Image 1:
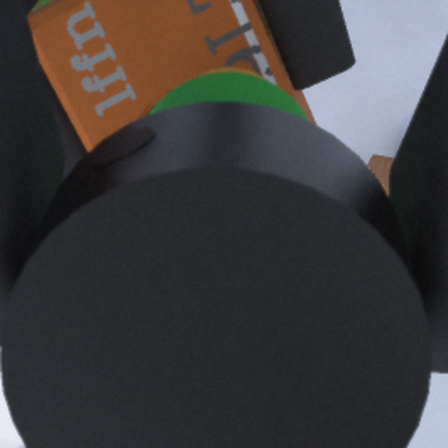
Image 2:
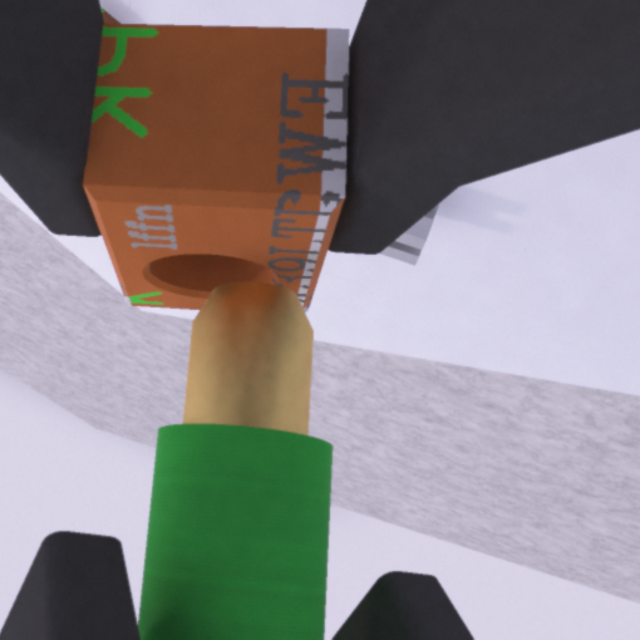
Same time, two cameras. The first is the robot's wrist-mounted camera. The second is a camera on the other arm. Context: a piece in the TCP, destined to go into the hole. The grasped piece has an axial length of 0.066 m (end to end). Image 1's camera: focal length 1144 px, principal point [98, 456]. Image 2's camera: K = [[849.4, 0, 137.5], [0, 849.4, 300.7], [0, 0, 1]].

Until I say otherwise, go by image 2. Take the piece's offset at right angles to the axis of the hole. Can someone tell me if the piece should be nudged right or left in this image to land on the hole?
It should be nudged left.
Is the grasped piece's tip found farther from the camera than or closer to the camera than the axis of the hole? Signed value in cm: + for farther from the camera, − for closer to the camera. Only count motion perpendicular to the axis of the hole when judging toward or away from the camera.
-0.3
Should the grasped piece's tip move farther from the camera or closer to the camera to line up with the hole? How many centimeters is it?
0.3 cm farther
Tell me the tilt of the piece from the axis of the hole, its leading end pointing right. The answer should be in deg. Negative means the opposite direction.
1
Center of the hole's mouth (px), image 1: [196, 152]
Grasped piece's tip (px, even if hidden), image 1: [228, 119]
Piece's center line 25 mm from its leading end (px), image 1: [223, 188]
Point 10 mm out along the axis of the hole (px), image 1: [194, 177]
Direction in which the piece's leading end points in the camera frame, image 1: [0.11, -0.54, 0.83]
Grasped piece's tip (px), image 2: [254, 295]
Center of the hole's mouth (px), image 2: [210, 278]
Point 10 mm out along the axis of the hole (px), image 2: [204, 353]
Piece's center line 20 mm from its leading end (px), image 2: [242, 458]
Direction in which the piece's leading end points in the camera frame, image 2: [0.11, -0.95, 0.28]
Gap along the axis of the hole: 0.3 cm
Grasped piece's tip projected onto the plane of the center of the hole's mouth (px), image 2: [256, 273]
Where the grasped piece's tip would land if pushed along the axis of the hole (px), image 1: [228, 112]
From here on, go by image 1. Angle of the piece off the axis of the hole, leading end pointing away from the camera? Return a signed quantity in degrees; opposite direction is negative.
-1
